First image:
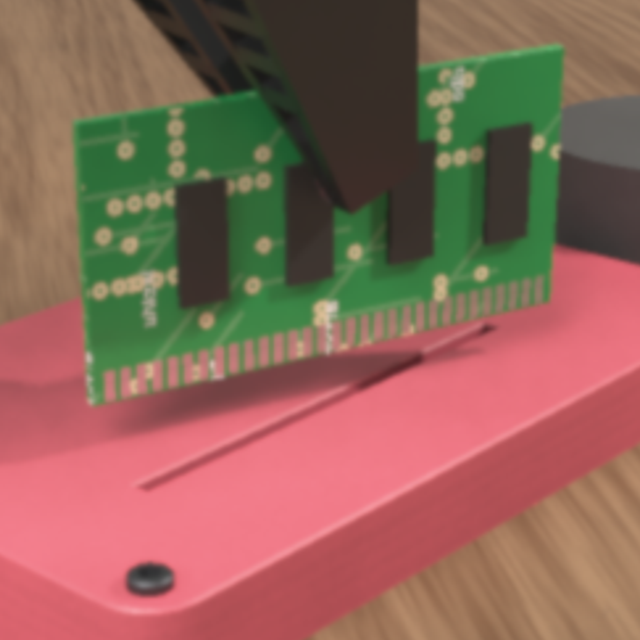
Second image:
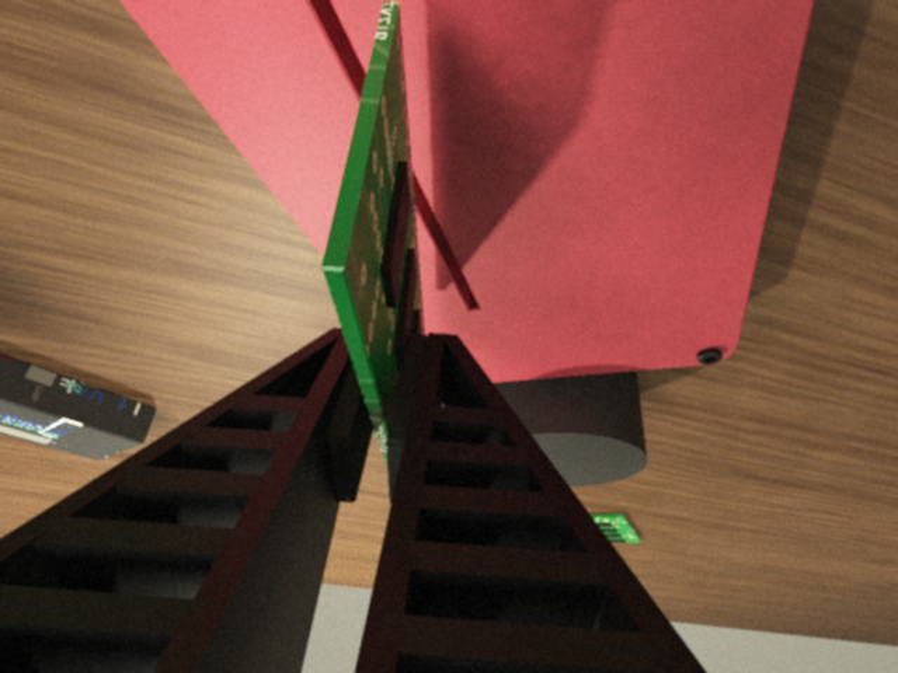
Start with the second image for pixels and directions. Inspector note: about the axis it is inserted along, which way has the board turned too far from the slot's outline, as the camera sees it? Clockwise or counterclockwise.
clockwise

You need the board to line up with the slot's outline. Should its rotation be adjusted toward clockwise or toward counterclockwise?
It should be adjusted toward counterclockwise.

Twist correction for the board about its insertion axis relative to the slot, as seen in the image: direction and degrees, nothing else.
counterclockwise 18°
